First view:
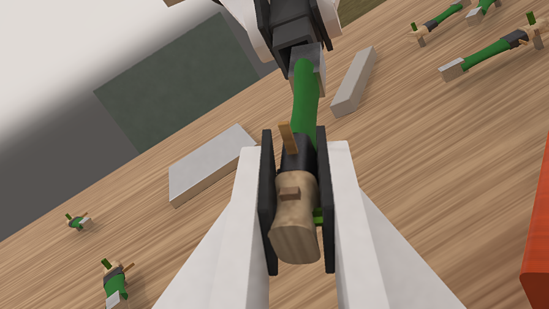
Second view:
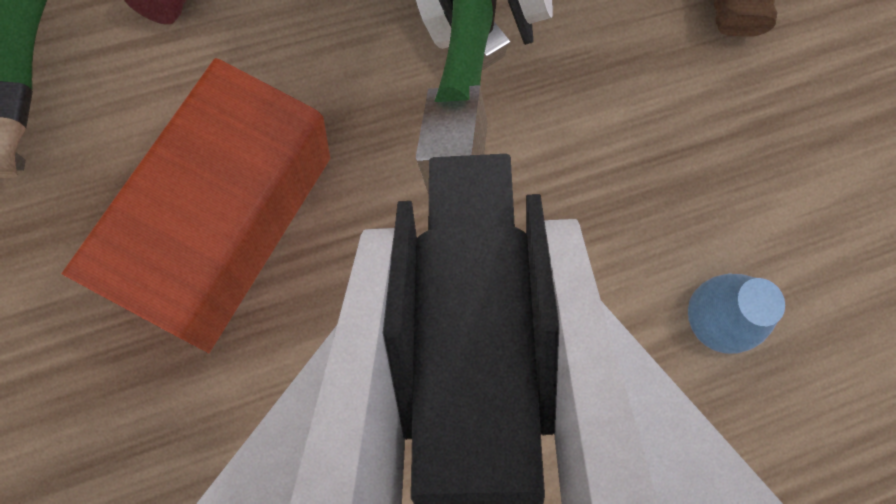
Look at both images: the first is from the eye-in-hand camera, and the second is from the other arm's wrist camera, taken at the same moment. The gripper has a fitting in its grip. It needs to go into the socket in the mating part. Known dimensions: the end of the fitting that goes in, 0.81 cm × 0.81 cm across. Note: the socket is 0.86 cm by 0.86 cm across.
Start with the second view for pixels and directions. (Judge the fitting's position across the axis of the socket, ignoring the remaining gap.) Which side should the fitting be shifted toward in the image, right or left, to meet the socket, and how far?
Right, 3 mm
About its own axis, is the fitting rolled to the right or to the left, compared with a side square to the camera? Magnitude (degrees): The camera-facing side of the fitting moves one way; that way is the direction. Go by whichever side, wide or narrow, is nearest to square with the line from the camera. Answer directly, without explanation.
left, 16°
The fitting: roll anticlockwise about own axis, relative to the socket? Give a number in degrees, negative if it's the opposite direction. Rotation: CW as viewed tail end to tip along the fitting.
-7
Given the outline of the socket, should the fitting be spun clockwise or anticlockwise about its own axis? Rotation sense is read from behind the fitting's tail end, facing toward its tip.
anticlockwise
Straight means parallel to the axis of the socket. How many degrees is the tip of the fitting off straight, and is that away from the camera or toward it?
3°, toward the camera
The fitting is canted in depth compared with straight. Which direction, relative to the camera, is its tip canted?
Toward the camera
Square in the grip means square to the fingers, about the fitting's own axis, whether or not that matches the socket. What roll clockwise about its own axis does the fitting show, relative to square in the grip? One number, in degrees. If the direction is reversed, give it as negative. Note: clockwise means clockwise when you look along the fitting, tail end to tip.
-10
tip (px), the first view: (309, 56)
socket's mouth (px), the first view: (297, 58)
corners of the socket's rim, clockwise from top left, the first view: (277, 50), (307, 39), (316, 65), (288, 75)
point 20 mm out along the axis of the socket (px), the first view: (299, 96)
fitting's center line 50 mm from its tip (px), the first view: (298, 195)
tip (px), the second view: (448, 176)
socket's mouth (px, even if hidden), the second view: (471, 179)
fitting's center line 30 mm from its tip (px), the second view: (468, 39)
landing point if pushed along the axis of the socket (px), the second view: (448, 181)
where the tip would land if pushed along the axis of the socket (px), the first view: (309, 54)
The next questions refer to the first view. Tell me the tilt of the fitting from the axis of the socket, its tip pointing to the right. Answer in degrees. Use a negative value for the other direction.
+5
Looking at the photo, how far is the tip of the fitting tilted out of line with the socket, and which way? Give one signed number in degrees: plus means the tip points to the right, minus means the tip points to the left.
5°
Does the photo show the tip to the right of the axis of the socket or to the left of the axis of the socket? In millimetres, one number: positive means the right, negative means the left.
+3
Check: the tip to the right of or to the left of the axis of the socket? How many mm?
right, 3 mm
